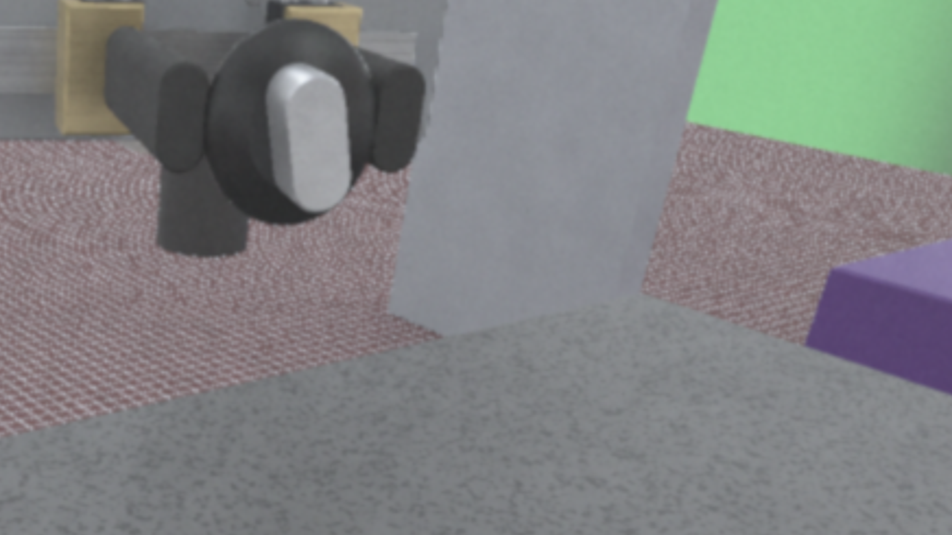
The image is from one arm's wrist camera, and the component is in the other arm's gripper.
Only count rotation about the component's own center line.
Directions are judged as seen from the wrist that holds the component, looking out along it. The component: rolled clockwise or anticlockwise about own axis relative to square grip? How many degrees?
clockwise, 12.4°
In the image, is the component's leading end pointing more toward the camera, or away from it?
toward
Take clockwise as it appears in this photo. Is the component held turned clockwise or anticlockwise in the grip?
anticlockwise
